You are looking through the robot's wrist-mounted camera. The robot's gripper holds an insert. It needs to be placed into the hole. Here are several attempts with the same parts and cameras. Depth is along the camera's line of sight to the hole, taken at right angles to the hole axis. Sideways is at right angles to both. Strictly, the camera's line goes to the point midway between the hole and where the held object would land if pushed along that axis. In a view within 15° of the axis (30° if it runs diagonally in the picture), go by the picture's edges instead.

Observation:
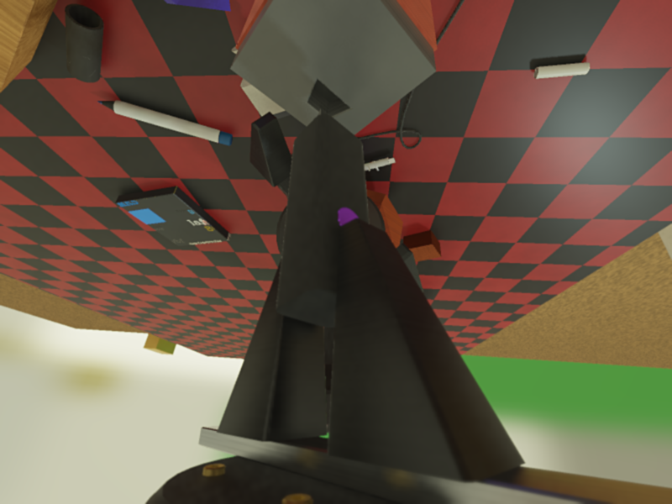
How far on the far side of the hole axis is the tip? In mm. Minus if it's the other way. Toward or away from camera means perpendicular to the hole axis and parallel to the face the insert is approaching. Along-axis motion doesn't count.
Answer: 2
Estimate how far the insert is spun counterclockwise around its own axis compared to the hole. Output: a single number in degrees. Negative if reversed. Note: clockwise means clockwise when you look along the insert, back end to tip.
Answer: 0
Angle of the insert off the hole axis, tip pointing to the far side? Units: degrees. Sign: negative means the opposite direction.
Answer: 6
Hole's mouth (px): (325,103)
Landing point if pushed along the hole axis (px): (330,108)
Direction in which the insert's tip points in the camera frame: [-0.01, -0.83, 0.55]

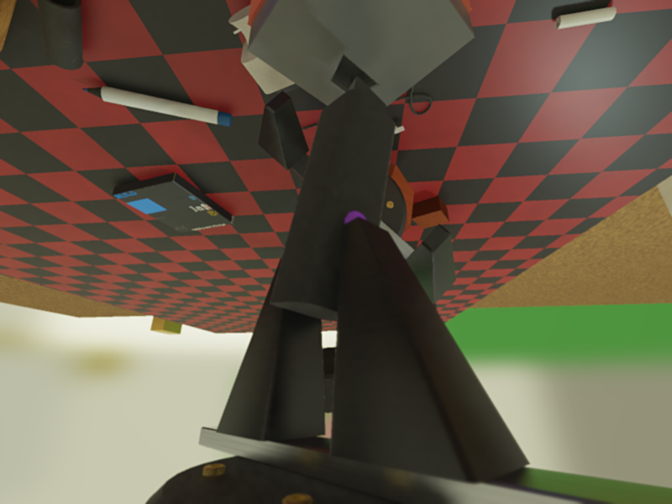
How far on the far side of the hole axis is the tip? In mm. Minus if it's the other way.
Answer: -3
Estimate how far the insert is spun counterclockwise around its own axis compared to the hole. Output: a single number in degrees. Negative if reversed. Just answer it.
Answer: -1
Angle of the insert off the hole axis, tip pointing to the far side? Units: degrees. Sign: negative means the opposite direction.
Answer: -1
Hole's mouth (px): (351,80)
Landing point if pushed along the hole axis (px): (361,73)
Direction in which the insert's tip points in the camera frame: [0.19, -0.92, 0.34]

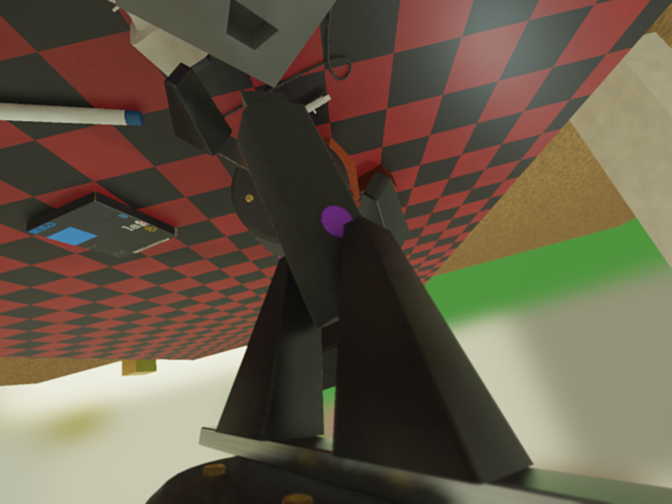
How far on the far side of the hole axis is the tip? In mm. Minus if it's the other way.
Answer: 11
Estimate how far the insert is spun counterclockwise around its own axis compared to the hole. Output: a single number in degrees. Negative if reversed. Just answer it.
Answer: 18
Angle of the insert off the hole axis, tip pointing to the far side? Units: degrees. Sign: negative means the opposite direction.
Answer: -4
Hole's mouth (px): (248,29)
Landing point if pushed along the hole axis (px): (249,57)
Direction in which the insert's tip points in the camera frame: [-0.42, -0.87, 0.26]

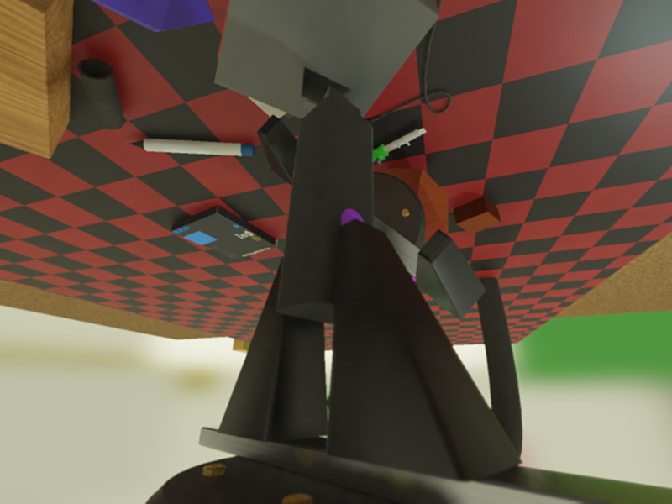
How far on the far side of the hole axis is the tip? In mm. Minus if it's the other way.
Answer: 4
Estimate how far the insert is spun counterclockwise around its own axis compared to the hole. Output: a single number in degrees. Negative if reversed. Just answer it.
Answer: -14
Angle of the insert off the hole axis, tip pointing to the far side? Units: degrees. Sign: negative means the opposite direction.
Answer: -1
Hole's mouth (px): (321,91)
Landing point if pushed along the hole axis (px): (337,99)
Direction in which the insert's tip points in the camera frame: [0.04, -0.91, 0.41]

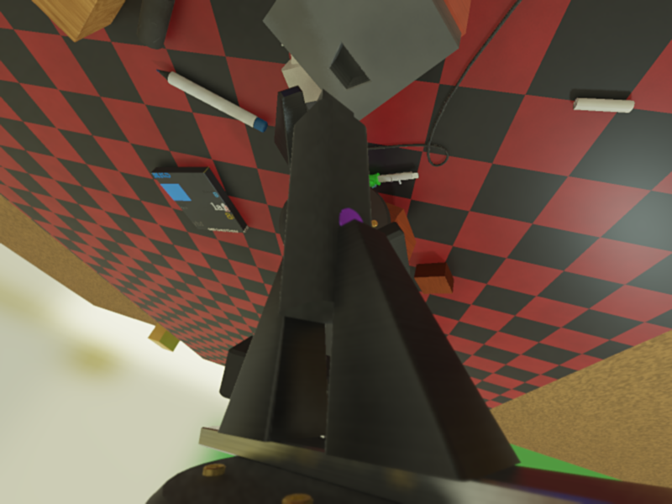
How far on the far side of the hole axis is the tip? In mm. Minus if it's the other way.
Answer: 2
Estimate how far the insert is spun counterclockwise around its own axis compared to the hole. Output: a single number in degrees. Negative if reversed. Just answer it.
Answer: 1
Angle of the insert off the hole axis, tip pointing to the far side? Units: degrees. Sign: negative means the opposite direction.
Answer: -1
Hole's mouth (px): (346,71)
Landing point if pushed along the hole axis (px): (349,77)
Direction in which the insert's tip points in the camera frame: [0.00, -0.90, 0.43]

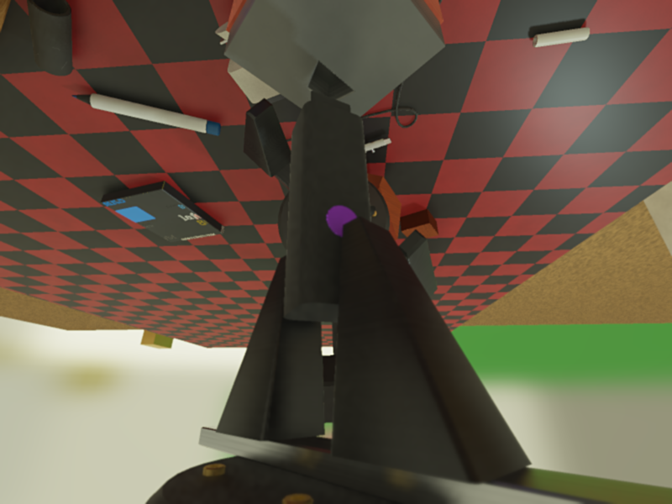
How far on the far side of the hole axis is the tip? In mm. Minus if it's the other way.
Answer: 1
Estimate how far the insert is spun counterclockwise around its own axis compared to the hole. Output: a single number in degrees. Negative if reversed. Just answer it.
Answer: 18
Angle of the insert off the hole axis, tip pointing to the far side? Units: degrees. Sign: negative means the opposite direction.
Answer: 0
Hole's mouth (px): (327,86)
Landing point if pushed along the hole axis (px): (326,88)
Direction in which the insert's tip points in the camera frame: [-0.03, -0.91, 0.42]

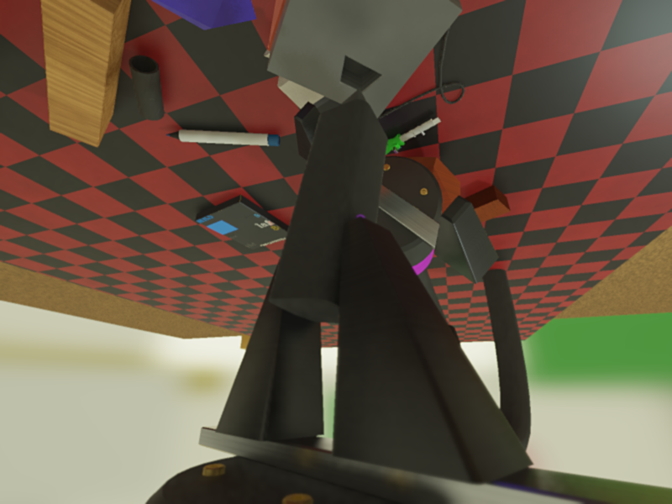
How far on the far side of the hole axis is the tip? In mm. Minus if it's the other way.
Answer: -6
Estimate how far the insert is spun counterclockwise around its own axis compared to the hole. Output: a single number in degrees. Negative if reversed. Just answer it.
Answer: -32
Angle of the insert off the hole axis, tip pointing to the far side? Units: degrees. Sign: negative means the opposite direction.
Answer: 1
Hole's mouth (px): (357,77)
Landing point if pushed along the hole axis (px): (356,64)
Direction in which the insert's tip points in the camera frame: [0.17, -0.89, 0.43]

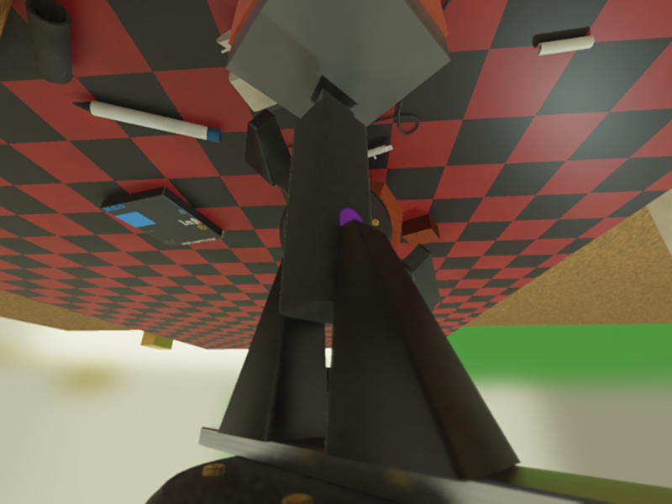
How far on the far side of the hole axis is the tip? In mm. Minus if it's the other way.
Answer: 0
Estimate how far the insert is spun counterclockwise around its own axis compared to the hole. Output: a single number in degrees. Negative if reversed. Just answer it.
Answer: 0
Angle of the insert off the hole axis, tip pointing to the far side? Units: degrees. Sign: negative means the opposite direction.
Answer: 0
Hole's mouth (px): (330,100)
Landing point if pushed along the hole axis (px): (330,100)
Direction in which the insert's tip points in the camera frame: [0.00, -0.90, 0.43]
